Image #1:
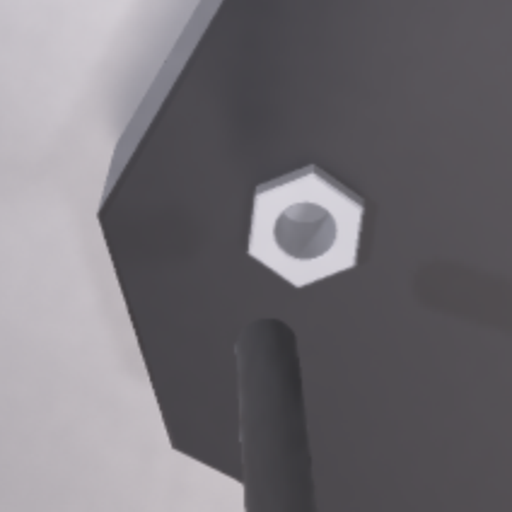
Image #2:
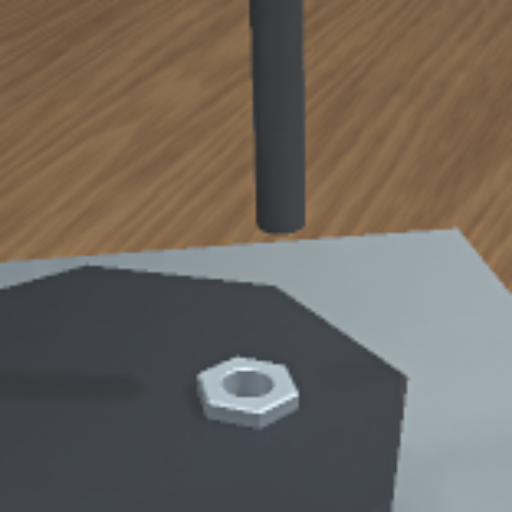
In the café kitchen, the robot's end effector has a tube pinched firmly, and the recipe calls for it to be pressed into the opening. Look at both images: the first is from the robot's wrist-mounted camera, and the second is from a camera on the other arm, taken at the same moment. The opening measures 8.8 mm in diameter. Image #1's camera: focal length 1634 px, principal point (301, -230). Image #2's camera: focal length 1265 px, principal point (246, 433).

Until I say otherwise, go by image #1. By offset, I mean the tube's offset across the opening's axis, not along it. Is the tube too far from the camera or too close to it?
Too far from the camera, by 1.1 mm.

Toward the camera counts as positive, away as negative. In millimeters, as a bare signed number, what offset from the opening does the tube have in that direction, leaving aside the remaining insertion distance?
-1.1

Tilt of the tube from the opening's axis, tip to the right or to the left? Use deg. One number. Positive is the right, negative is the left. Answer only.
-4.0

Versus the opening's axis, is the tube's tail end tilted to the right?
Yes
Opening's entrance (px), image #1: (305, 232)
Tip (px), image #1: (266, 346)
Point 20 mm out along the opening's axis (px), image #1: (306, 304)
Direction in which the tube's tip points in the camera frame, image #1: [-0.07, -0.20, 0.98]
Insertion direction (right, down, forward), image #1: [0.00, -0.20, 0.98]
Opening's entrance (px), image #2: (247, 382)
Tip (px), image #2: (280, 223)
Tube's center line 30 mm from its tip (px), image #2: (277, 35)
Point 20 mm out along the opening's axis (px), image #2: (251, 277)
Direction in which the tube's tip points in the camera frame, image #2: [0.03, 0.81, 0.59]
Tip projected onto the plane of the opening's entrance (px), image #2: (273, 375)
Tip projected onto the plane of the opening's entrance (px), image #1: (270, 238)
